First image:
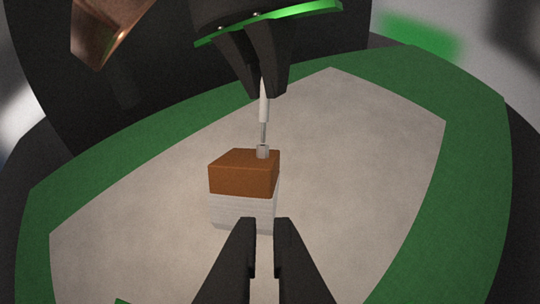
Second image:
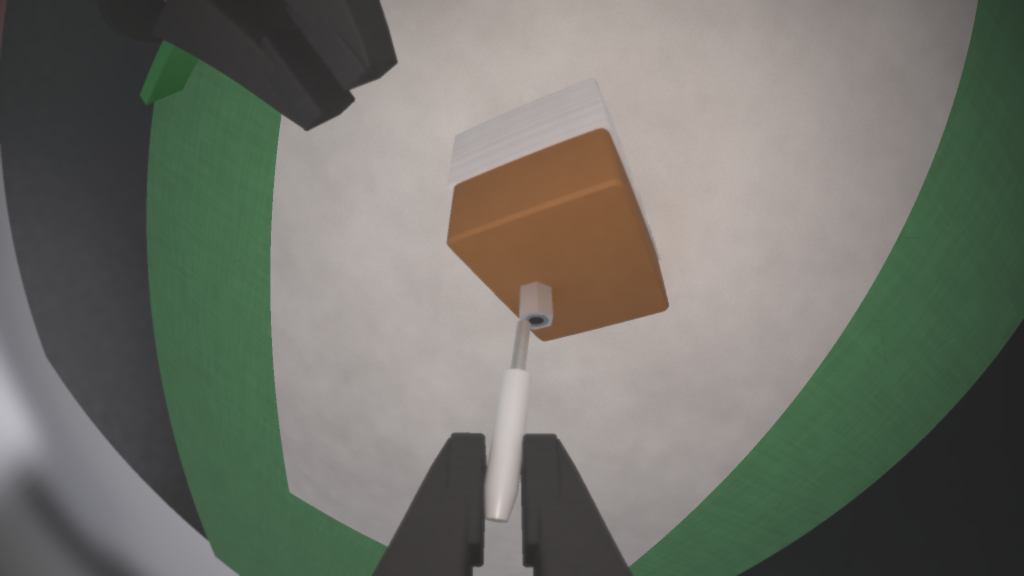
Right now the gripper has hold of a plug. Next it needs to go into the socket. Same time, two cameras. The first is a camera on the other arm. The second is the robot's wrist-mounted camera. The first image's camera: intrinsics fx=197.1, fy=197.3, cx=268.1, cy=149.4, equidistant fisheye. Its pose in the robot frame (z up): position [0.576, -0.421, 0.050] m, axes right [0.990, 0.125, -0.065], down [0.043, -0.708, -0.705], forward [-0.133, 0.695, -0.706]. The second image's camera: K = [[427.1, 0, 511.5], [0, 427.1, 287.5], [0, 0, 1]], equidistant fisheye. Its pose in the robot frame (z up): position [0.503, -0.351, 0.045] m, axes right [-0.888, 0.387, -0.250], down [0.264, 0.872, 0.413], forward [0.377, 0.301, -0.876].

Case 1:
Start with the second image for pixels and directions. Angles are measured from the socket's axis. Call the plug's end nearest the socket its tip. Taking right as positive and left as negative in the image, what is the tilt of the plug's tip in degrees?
7°
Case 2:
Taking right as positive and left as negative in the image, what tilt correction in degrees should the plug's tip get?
-7°
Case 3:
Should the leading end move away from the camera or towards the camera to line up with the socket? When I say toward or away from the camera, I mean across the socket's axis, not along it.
away
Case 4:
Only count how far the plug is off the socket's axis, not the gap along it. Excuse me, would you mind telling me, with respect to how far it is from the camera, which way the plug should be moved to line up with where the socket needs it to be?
Farther from the camera
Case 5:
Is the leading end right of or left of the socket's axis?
left
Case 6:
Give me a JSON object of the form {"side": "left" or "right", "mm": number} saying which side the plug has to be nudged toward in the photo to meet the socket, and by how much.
{"side": "right", "mm": 4}
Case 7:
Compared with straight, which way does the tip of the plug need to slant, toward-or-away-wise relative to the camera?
Toward the camera
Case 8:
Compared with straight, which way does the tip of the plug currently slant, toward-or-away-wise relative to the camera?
Away from the camera
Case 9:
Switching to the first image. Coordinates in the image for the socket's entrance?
[262, 145]
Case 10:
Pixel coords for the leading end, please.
[263, 142]
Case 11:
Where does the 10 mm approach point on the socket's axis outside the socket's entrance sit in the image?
[262, 133]
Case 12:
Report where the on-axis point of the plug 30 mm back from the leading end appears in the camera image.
[264, 106]
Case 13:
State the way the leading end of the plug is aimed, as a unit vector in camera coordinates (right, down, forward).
[-0.05, 0.93, 0.37]
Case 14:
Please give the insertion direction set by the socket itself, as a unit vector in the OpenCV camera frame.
[-0.01, 0.98, 0.22]
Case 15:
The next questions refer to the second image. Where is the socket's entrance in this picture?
[536, 320]
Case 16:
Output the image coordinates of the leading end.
[524, 322]
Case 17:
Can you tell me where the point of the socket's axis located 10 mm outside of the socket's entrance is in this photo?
[537, 350]
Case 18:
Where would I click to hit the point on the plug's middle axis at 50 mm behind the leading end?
[500, 493]
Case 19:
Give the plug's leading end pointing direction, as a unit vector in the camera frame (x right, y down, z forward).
[0.12, -0.74, 0.66]
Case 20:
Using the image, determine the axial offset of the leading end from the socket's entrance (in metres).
0.003 m
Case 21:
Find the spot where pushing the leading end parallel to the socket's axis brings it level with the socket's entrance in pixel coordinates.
[524, 312]
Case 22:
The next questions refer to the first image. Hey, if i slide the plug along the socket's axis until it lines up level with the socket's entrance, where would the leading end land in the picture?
[262, 146]
